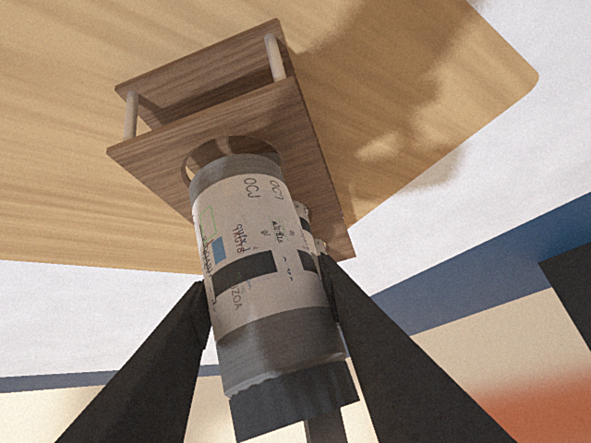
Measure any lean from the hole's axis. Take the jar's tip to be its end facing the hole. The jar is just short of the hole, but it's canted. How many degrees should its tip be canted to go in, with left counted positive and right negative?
-6°

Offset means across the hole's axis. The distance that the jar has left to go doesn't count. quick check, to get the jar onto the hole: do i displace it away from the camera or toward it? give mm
away from the camera, 2 mm
